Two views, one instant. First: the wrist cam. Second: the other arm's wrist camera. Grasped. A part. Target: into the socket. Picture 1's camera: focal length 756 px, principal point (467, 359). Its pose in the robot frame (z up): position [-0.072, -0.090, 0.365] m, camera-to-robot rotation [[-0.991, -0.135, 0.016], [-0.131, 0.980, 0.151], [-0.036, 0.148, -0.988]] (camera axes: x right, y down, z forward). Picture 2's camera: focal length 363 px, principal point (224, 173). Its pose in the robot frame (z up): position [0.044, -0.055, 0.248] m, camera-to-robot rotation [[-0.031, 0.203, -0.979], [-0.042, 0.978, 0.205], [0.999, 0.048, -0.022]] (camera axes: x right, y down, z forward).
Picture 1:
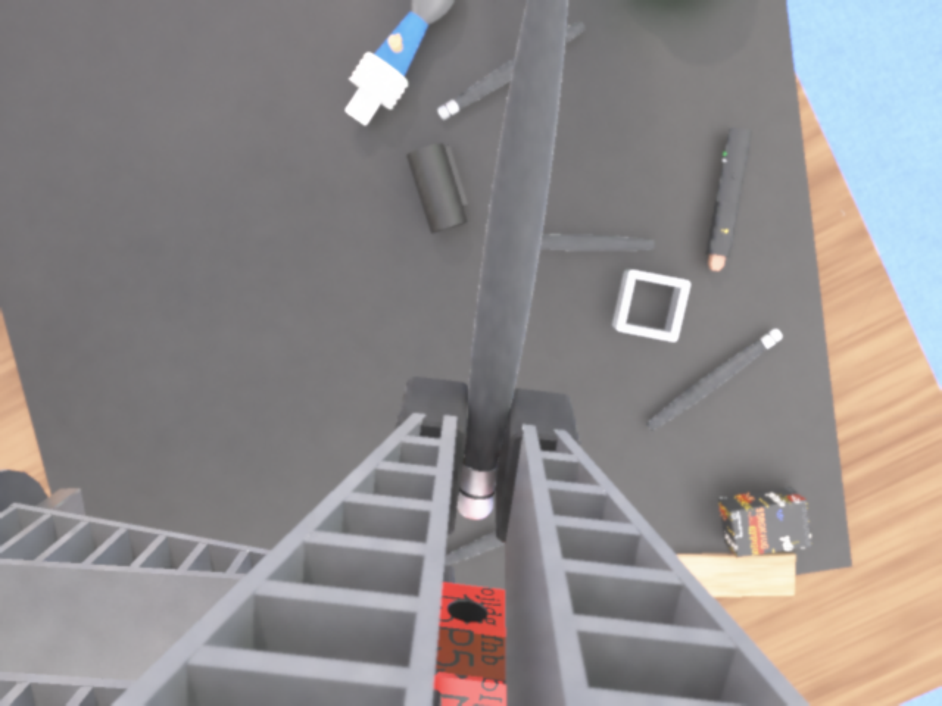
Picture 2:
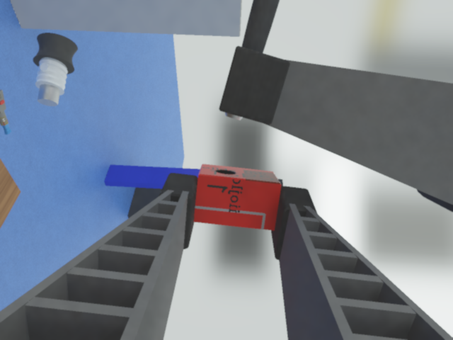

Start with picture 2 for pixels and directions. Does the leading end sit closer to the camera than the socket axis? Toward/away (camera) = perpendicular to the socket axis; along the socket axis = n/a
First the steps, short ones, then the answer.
Picture 2: leading end at (232, 117), socket at (225, 172)
Picture 1: leading end at (473, 510), socket at (467, 610)
Let g be the gap along the axis, d the offset away from picture 2's camera, and s the offset to the right in picture 2
s ≈ 0.3 mm
In picture 2 it looks 17.5 mm out along the axis: 0.98 g + 0.2 d = 17.5
In picture 1 it looks -1.3 mm across the axis (right is positive): 1.0 d + 0.04 s = -1.3
Solving: g = 18.1 mm, d = -1.3 mm
=> Yes

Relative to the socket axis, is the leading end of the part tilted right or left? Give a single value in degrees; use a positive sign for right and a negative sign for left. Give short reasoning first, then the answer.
Leading end at (232, 117)
30 mm back along its center line: (260, 22)
If it were straight, that would be at (244, 19)
The difference has a component of 16.0 px right
At about 3.28 px/mm, that's 16.0 / 3.28 = 4.9 mm
Its back end leans asin(4.9 / 30) = 9° that way, so its leading end points left
=> -9

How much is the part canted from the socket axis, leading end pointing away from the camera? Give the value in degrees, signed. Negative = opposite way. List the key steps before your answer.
If it were straight, the part would be seen about 87° from end-on
It's seen about 87° from end-on
Its back end leans 87 - 87 = 0°
=> 0

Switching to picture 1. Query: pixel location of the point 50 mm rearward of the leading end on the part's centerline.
(518, 201)

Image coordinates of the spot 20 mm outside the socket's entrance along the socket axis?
(483, 500)

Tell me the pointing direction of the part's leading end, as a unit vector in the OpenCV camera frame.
[-0.12, 0.92, 0.38]

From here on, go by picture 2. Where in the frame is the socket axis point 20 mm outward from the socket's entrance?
(232, 112)

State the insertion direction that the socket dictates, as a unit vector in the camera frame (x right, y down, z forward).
[-0.11, 0.97, 0.21]

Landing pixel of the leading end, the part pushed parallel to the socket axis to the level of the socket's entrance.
(226, 172)

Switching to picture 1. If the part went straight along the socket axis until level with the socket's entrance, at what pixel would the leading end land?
(459, 610)
